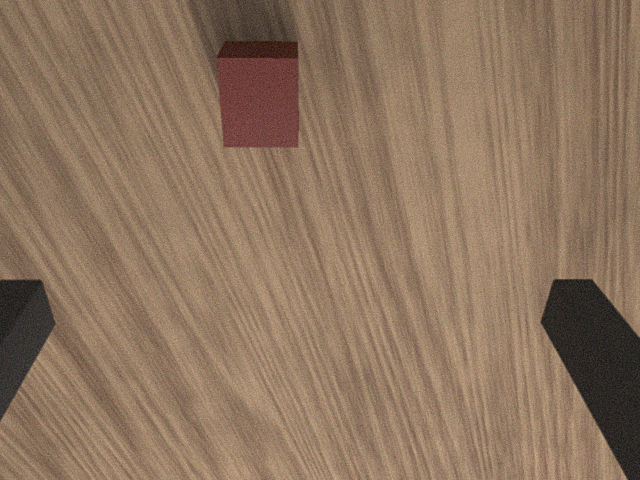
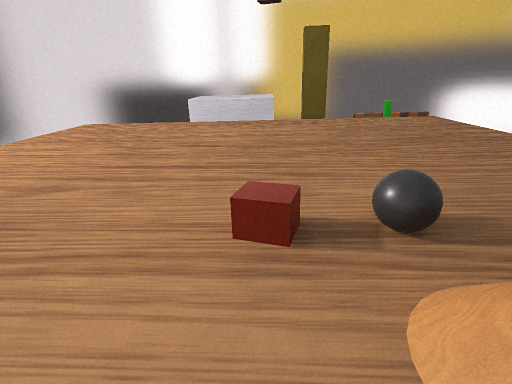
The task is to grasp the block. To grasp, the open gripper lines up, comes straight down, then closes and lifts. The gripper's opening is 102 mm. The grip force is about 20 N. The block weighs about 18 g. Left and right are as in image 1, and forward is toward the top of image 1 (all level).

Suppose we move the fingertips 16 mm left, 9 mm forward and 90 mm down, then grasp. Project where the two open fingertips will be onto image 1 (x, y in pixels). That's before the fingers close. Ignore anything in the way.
[97, 109] and [404, 112]

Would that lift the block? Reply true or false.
false

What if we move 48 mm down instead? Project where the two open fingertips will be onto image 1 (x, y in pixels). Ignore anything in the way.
[117, 192] and [483, 194]
